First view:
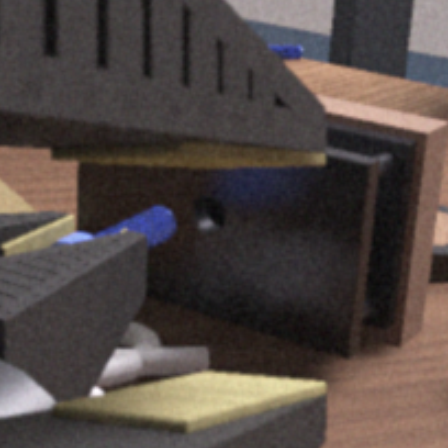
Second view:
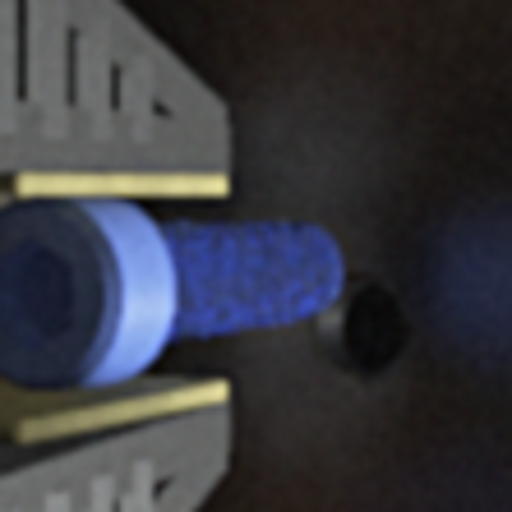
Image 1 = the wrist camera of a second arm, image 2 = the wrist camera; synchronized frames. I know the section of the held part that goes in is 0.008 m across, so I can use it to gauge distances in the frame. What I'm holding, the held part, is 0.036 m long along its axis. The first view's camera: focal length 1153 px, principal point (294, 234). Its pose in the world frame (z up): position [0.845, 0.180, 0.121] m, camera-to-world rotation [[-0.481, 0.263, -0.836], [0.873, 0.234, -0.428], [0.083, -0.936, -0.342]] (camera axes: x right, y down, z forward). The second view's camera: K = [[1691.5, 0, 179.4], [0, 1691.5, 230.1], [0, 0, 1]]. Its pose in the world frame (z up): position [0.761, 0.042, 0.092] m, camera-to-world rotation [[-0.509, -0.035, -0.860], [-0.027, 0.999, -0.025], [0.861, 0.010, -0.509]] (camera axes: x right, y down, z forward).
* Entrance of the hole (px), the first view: (208, 215)
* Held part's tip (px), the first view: (161, 222)
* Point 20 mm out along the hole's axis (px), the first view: (158, 237)
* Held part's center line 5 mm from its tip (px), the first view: (149, 228)
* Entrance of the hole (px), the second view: (359, 328)
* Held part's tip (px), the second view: (299, 270)
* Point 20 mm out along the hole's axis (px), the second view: (248, 332)
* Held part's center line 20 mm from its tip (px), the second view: (168, 281)
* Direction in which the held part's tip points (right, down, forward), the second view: [0.51, -0.02, 0.86]
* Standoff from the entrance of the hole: 12.1 mm
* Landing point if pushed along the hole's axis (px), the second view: (362, 272)
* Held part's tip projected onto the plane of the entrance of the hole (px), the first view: (191, 209)
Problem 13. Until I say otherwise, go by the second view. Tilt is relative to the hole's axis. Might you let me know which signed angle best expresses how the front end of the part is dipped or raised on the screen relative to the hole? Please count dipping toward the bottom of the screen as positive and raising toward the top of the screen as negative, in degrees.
-3°
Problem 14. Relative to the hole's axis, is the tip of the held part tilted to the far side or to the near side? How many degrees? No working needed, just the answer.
0°
